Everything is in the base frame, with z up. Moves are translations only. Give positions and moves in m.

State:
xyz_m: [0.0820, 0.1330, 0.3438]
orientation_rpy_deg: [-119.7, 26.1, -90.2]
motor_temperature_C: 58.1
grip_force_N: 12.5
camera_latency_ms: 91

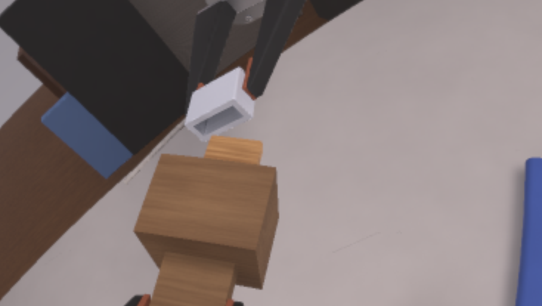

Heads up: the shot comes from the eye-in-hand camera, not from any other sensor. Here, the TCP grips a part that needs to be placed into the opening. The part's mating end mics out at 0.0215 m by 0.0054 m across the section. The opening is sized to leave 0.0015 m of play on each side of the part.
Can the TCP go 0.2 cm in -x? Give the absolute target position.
[0.0800, 0.1330, 0.3438]
